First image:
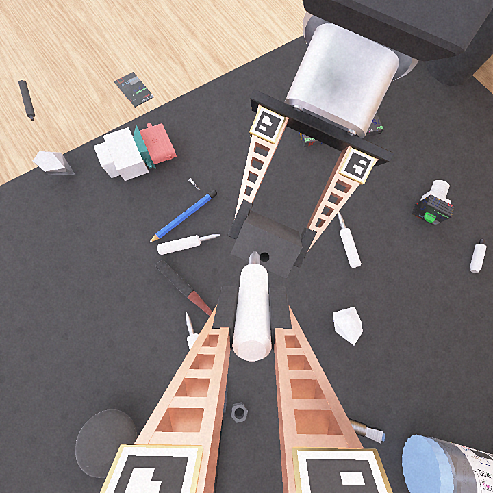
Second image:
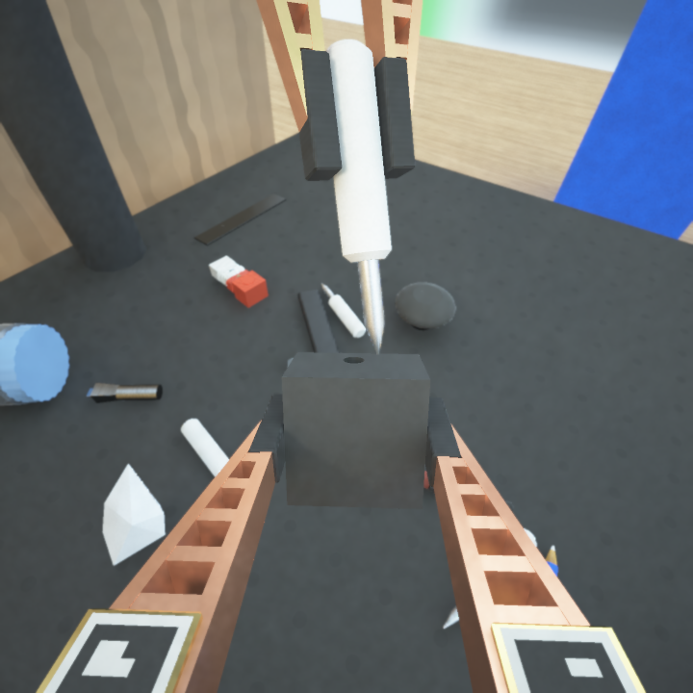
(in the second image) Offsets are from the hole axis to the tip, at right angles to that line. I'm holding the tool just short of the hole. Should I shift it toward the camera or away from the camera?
I should shift it away from the camera.
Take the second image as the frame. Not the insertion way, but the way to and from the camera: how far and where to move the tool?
2 mm farther from the camera
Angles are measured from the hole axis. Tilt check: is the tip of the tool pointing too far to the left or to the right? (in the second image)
right
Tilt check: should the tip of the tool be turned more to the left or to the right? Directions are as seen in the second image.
left
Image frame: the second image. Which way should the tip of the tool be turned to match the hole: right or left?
Left
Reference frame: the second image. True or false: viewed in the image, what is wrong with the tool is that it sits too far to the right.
True
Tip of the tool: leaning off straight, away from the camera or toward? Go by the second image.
Toward
